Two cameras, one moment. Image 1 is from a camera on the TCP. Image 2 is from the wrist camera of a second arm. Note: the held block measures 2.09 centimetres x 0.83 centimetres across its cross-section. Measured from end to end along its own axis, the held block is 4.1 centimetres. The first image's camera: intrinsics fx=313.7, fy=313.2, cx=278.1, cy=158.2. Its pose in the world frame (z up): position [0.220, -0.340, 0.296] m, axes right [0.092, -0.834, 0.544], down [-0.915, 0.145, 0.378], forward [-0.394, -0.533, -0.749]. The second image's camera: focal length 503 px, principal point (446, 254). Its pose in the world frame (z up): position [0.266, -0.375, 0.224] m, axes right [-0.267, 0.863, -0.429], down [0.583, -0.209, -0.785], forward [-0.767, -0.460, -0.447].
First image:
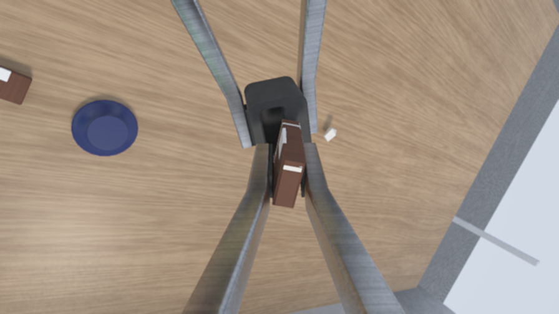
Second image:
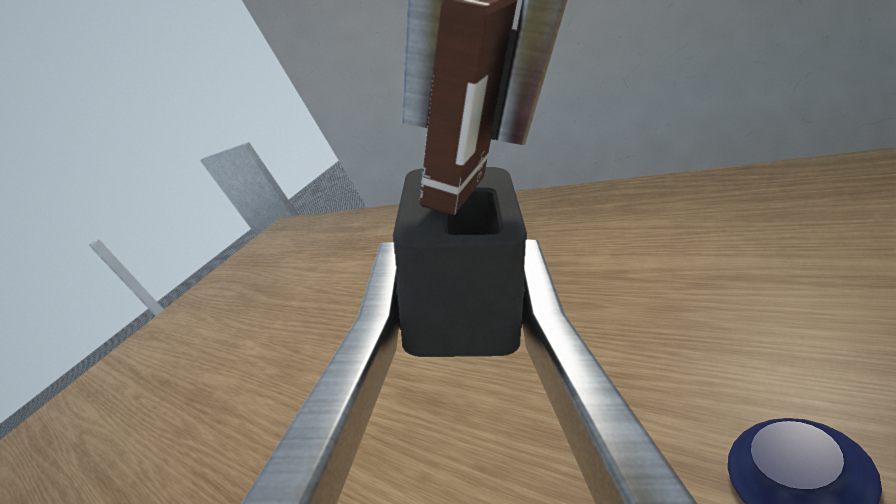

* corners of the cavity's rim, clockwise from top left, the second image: (447, 189), (492, 188), (501, 232), (446, 233)

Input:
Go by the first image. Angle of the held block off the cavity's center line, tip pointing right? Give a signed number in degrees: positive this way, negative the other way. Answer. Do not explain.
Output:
7

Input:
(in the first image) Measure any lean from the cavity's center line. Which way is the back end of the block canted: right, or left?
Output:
It's canted left.
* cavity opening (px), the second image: (471, 209)

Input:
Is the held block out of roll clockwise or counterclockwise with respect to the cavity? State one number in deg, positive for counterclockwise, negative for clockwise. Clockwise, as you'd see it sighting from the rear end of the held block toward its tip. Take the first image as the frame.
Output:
-21

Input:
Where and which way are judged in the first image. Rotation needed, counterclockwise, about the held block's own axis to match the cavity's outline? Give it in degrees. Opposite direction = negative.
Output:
21
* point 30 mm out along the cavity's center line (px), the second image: (471, 67)

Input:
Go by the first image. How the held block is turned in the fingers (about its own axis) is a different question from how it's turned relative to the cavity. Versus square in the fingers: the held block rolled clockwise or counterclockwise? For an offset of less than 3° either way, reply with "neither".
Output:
clockwise
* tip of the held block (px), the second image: (453, 192)
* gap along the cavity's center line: 2.1 mm
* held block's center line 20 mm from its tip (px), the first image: (287, 159)
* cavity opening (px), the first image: (275, 132)

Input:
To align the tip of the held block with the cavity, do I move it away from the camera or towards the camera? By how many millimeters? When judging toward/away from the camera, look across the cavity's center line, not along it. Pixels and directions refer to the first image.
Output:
5.0 mm towards

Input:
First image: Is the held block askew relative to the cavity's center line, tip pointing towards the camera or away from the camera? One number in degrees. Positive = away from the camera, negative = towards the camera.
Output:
8
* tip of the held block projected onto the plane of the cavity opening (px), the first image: (285, 138)
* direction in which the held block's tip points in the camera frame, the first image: [0.00, -0.44, 0.90]
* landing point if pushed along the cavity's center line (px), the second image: (453, 201)
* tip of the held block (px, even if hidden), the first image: (286, 140)
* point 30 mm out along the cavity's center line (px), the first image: (287, 165)

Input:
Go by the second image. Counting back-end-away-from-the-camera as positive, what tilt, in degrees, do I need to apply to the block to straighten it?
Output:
6 degrees

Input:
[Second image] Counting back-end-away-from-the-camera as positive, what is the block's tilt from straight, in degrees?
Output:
-6 degrees

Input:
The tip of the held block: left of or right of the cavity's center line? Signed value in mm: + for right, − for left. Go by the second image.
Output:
-4.2

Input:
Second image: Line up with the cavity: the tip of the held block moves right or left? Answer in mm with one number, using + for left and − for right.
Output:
-4.2
